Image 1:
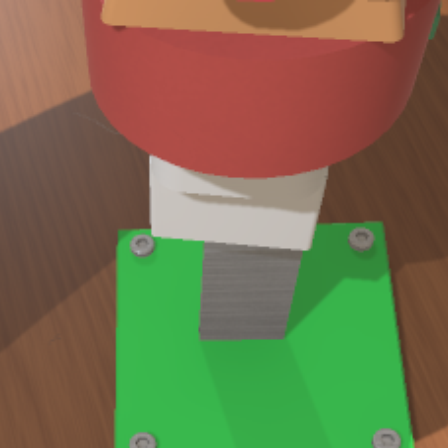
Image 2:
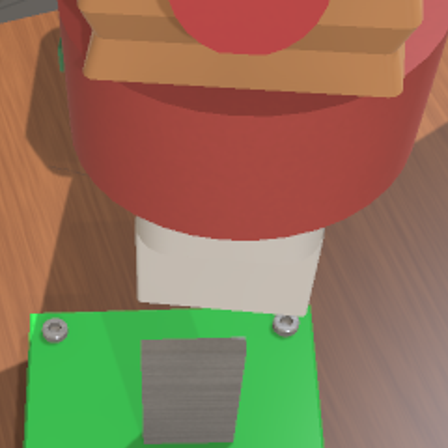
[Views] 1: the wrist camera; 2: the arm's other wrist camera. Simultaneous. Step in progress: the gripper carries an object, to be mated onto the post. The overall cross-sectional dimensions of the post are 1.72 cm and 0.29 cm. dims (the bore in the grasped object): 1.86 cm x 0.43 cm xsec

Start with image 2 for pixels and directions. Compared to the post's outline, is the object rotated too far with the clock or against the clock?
with
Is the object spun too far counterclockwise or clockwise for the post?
Clockwise
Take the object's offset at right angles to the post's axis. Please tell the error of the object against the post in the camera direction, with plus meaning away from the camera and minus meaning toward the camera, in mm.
+4 mm
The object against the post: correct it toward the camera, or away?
toward the camera
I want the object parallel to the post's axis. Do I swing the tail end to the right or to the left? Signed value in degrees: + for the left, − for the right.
0
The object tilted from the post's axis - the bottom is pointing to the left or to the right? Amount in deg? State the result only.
0 degrees
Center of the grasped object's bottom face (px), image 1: (233, 216)
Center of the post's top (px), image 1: (253, 243)
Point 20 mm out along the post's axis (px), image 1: (265, 159)
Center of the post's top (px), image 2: (193, 345)
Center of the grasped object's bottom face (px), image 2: (224, 280)
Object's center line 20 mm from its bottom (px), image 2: (234, 180)
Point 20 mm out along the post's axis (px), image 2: (198, 261)
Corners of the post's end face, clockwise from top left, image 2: (140, 339), (245, 337), (246, 351), (140, 354)
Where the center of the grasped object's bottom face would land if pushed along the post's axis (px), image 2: (219, 327)
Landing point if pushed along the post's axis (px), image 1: (228, 260)
